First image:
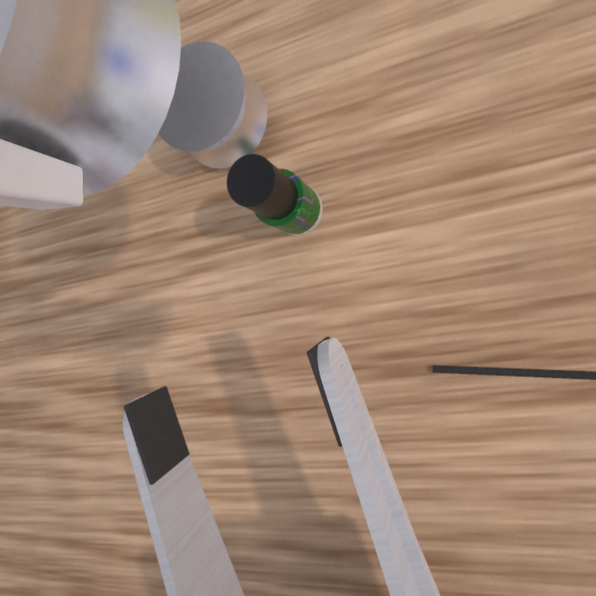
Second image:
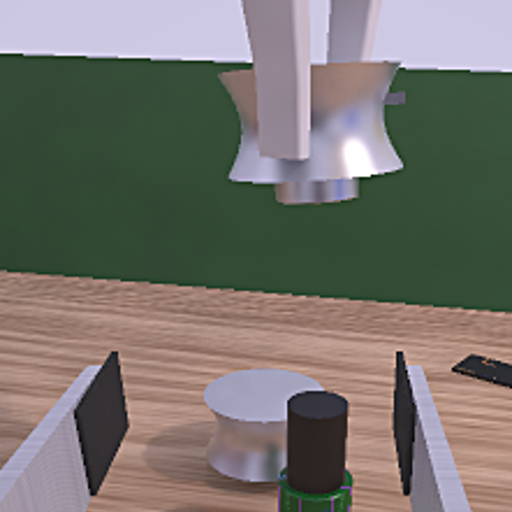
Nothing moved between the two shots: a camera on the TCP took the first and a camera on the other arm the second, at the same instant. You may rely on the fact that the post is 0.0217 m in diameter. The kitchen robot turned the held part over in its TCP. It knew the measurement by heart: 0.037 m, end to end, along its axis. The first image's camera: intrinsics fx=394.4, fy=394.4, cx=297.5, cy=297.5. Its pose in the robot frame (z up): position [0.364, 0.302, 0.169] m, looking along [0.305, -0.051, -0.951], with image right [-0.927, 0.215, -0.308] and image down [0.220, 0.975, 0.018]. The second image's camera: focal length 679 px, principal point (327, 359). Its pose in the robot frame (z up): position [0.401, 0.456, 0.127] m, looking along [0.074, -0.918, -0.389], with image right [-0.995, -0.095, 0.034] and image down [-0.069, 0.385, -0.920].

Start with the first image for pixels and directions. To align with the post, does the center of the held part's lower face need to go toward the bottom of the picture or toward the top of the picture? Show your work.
Leading end at (114, 89), post at (250, 180)
Gap along the axis ≈ 70.4 mm
Pushed straight on, it lands at (242, 172)
Its miss has a component of 9.3 px toward the top of the picture
Scale that way ≈ 2.44 px/mm
Offset = 9.3 / 2.44 = 3.8 mm
So: Down

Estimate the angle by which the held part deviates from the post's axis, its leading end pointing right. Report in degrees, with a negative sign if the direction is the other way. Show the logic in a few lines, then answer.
Leading end at (114, 89)
20 mm back along its center line: (29, 41)
If it were straight, that would be at (36, 39)
The difference has a component of 8.0 px left
At about 3.93 px/mm, that's 8.0 / 3.93 = 2.0 mm
Its rear end leans asin(2.0 / 20) = 6° that way, so its leading end points right
So: +6
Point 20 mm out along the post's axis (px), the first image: (226, 165)
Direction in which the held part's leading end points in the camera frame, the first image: [0.40, -0.02, 0.91]
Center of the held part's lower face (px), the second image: (317, 197)
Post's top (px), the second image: (317, 403)
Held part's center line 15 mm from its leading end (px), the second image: (314, 147)
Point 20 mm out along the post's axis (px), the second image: (319, 350)
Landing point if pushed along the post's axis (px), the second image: (311, 397)

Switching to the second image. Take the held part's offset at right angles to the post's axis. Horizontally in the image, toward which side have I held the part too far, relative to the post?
The left.

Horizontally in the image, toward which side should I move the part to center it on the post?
The right.

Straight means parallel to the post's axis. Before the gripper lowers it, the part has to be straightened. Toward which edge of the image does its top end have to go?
Right

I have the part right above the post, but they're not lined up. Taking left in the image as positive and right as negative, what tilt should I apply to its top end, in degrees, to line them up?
-6°
